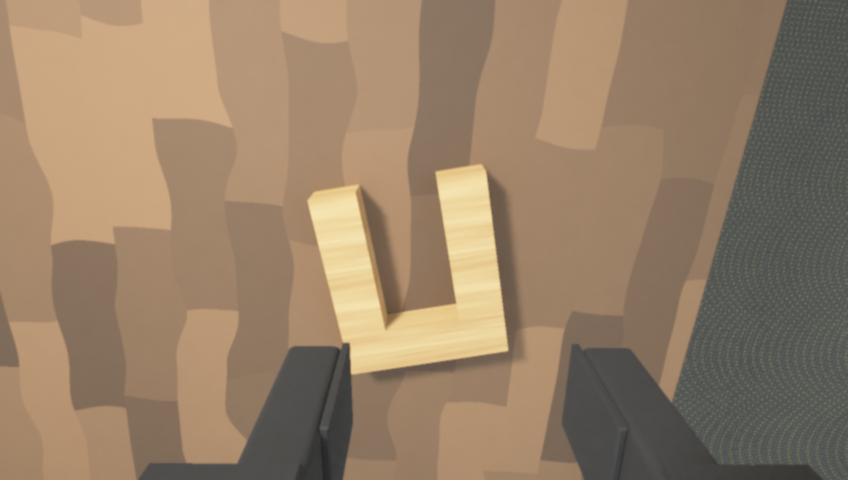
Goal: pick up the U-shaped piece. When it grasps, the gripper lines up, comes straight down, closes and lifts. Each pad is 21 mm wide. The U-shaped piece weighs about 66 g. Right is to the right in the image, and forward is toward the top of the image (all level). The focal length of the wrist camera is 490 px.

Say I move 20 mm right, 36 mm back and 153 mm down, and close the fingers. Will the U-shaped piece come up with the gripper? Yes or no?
Yes

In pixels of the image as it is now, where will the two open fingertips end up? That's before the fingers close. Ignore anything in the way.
[428, 268] and [515, 268]

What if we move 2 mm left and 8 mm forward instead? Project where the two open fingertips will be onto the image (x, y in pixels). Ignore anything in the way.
[340, 350] and [559, 351]

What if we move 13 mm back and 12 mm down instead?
[360, 398] and [547, 399]

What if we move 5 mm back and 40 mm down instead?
[369, 317] and [526, 318]

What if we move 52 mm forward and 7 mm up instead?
[332, 150] and [606, 154]

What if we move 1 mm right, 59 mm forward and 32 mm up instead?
[300, 117] and [698, 123]

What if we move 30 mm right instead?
[490, 382] and [702, 383]

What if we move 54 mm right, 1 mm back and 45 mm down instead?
[544, 295] and [696, 296]

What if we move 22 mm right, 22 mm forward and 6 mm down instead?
[450, 281] and [666, 283]
